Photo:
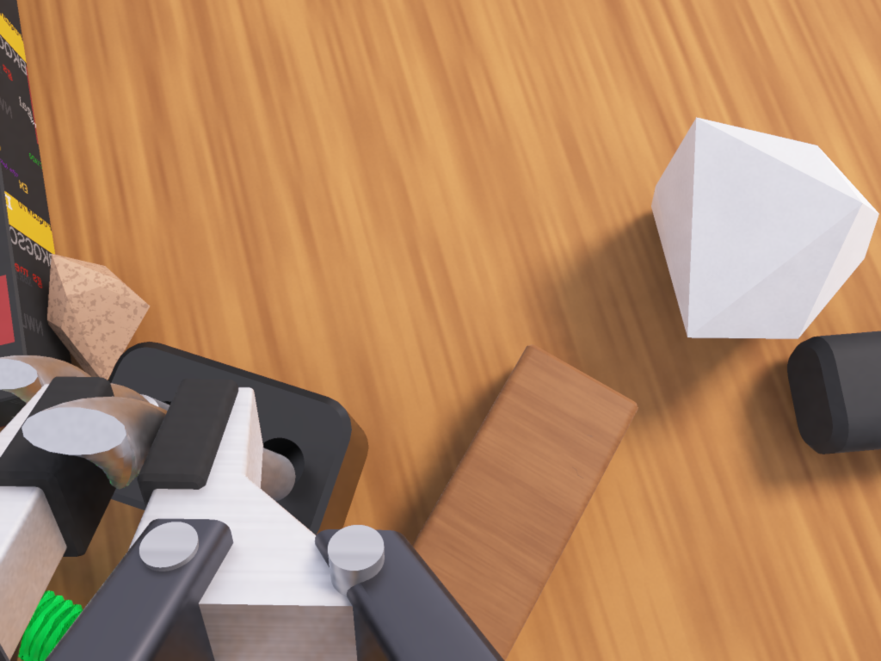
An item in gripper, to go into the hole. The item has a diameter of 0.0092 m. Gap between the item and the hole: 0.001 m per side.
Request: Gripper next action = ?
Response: Move the item 1.7 mm left and 3.4 mm up in the image. Then slide it straight in.
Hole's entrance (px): (278, 464)
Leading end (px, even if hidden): (272, 477)
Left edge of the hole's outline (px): (251, 464)
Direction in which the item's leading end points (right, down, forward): [-0.01, 0.24, 0.97]
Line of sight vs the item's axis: 12°
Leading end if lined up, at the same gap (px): (264, 459)
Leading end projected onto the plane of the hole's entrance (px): (285, 480)
